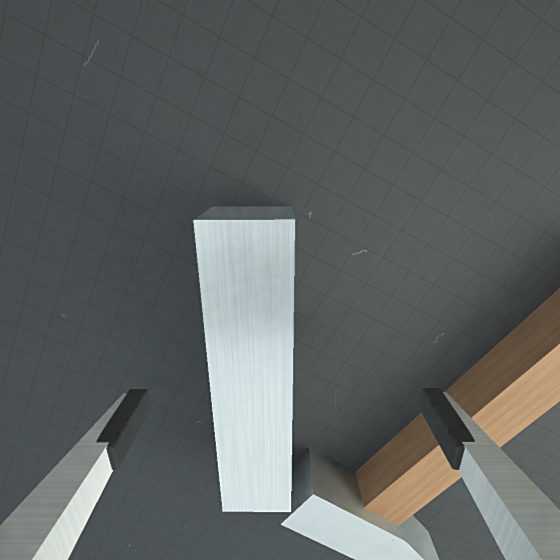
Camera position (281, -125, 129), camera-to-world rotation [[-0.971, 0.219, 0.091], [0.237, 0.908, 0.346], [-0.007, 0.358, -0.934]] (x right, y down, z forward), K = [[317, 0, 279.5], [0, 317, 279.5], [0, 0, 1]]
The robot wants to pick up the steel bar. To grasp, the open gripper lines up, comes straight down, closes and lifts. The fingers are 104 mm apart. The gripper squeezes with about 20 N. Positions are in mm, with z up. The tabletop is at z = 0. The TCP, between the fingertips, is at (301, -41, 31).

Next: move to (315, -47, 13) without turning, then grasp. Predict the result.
It's held firmly, and lifts cleanly.

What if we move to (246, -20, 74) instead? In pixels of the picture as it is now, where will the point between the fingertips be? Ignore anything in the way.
(500, 533)

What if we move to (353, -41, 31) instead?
(158, 421)
